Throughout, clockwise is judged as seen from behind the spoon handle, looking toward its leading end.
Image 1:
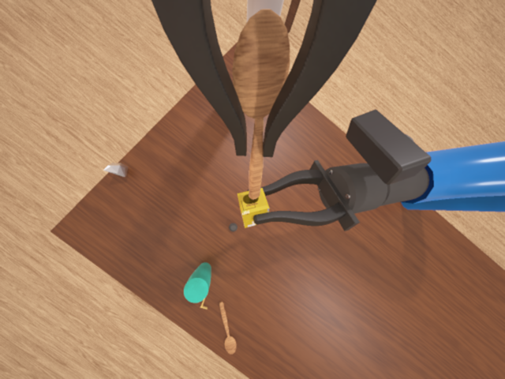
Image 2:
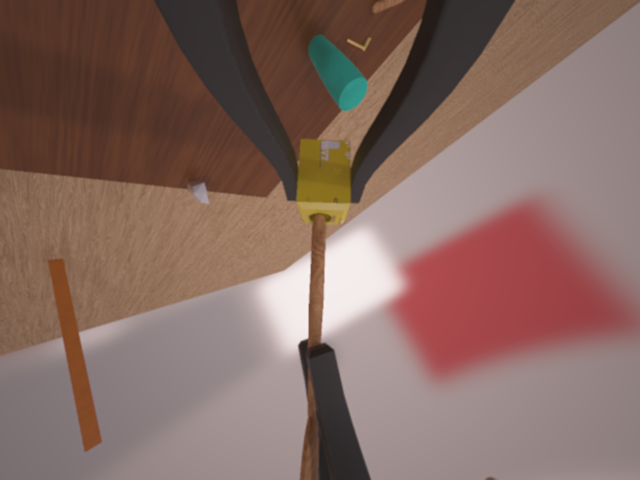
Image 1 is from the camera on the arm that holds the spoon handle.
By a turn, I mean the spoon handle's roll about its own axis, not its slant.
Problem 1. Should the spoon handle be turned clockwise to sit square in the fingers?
yes
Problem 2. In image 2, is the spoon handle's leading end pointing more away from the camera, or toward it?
away
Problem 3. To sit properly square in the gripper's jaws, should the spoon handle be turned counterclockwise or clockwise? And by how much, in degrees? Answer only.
22 degrees clockwise
